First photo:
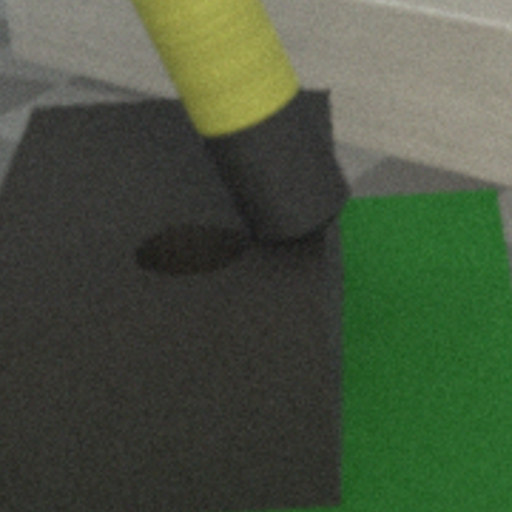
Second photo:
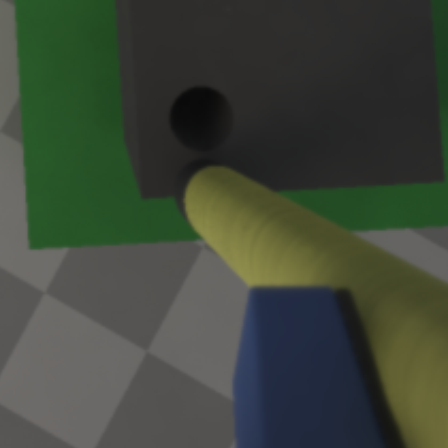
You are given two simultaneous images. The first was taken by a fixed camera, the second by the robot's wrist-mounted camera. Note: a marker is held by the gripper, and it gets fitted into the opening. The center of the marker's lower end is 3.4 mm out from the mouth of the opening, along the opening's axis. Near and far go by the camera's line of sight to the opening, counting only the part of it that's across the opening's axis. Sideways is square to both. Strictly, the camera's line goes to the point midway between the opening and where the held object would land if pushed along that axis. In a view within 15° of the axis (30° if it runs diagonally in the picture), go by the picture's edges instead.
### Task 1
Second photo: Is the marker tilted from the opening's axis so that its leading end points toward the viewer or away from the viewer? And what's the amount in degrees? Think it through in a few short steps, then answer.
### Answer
If it were straight, the marker would be seen about 28° from end-on
It's seen about 11° from end-on
Its back end leans 28 - 11 = 17° toward the viewer, so its leading end points away from the viewer
So: away, 17°

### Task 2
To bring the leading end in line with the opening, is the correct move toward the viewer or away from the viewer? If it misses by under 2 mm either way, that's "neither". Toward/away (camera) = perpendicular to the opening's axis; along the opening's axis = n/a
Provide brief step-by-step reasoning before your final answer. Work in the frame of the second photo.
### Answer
The second photo: leading end at (205,193), opening at (201,118)
The first photo: leading end at (303,217), opening at (191,249)
Let g be the gap along the axis, d the offset away from the second photo's camera, and s the offset to the right in the second photo
s ≈ -5.8 mm
In the second photo it looks 11.7 mm out along the axis: 0.41 g + 0.91 d + 0.03 s = 11.7
In the first photo it looks 2.0 mm out along the axis: 0.9 g + 0.12 d + 0.41 s = 2.0
Solving: g = 3.3 mm, d = 11.6 mm
So: toward

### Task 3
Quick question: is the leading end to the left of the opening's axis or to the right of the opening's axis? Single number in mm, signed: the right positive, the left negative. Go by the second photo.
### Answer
-5.8
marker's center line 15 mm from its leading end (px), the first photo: (246,102)
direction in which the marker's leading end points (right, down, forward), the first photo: [0.38, 0.82, 0.42]
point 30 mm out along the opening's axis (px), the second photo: (241,193)
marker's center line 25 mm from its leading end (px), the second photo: (231,213)
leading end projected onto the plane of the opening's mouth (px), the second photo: (201,184)
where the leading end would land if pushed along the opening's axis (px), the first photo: (305,245)
